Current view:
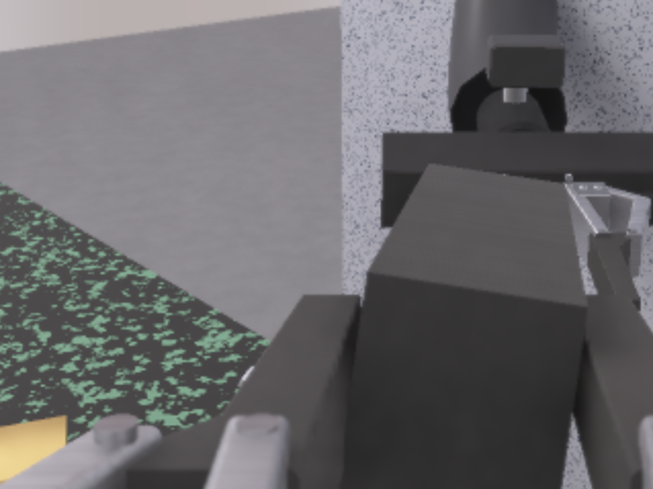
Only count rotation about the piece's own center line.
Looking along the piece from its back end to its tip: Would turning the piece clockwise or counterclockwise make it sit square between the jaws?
counterclockwise
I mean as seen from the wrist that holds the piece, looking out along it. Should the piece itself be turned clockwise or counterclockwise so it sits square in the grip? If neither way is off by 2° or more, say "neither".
counterclockwise
